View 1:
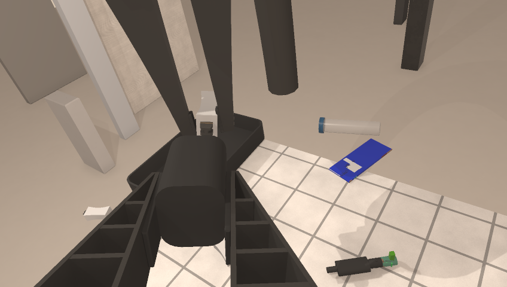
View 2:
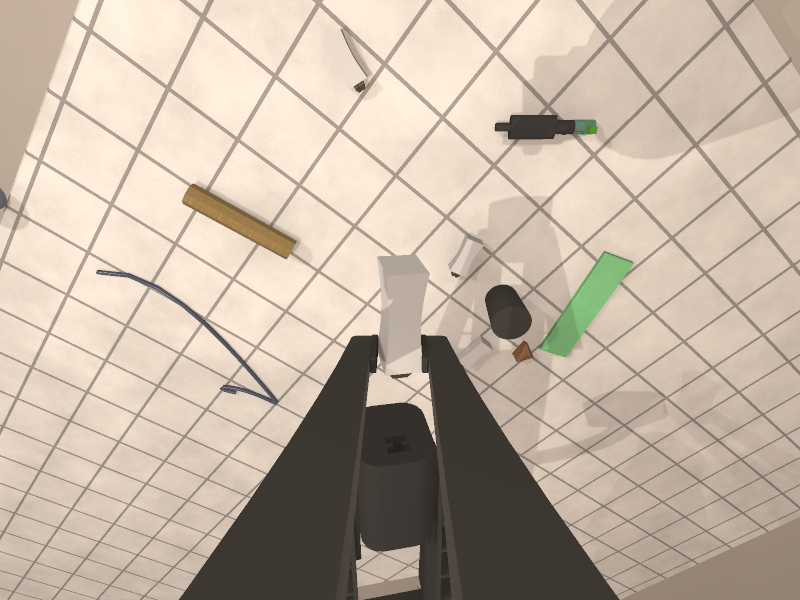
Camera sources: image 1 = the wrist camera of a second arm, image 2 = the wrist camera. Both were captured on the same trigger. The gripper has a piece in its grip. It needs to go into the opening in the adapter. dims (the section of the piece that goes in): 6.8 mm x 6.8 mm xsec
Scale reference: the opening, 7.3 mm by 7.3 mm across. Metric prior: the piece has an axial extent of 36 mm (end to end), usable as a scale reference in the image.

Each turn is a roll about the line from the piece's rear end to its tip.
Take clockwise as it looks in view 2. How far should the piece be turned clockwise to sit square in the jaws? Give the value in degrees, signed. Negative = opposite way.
+12

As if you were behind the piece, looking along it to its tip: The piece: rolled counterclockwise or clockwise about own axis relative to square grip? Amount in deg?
12° counterclockwise

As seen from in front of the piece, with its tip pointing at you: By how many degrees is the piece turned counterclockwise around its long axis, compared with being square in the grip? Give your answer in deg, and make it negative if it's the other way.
-12
